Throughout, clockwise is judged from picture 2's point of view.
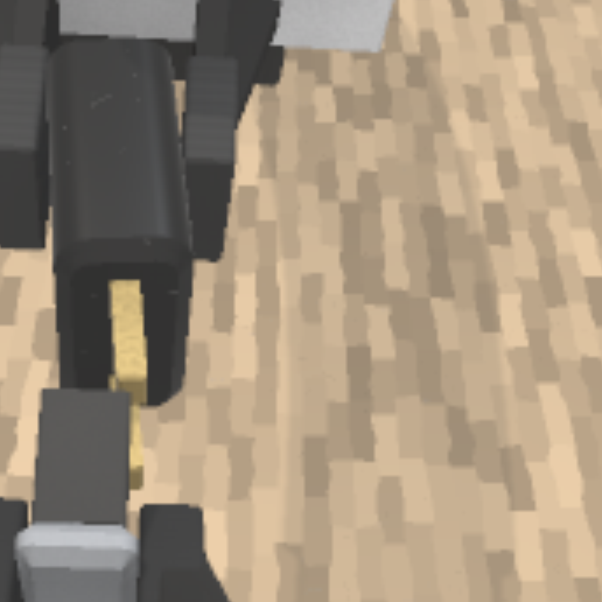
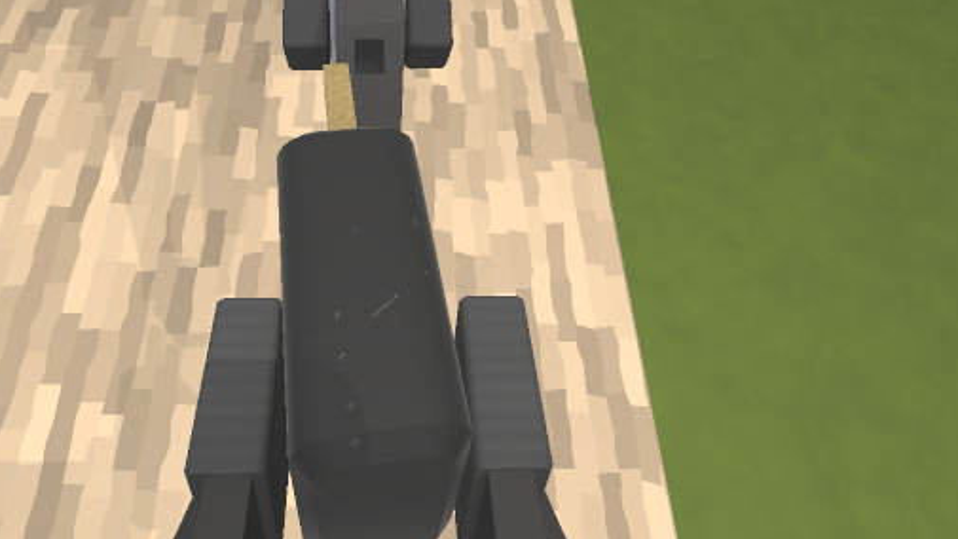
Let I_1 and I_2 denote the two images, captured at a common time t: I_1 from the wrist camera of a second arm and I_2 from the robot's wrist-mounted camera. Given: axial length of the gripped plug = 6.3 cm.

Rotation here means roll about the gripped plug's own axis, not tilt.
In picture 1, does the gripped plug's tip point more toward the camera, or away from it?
Toward
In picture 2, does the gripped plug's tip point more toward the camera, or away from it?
Away
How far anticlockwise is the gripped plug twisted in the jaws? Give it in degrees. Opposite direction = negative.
0
